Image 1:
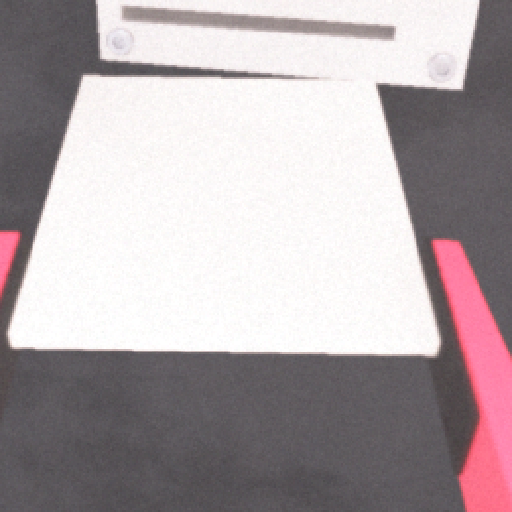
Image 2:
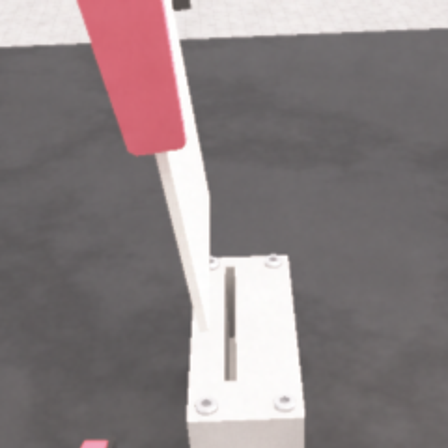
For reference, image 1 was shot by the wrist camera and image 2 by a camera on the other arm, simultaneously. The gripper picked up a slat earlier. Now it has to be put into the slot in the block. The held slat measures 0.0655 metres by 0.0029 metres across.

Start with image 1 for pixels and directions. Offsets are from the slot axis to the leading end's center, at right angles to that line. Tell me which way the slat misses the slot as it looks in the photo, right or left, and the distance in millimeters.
Left, 1 millimeter
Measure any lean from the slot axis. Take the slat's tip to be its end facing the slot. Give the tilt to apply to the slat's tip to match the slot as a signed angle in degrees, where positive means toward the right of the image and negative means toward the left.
+10°
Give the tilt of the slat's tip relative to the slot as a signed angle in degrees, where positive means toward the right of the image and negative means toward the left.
-10°
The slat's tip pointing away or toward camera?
toward
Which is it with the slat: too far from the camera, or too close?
Too far from the camera, 8 mm.
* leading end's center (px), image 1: (228,83)
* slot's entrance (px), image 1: (255,23)
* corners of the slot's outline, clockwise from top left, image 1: (120,4), (396,25), (394,41), (121,20)
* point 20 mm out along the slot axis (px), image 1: (243,54)
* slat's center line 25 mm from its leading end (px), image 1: (227,144)
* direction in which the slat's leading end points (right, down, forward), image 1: [0.02, -0.64, 0.77]
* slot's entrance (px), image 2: (230,318)
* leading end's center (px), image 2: (204,260)
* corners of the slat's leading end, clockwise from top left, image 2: (200,198), (209,197), (209,331), (199,332)
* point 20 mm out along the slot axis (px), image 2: (226,265)
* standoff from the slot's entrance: 21 mm
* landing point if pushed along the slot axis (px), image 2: (209,313)
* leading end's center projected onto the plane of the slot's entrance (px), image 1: (241,49)
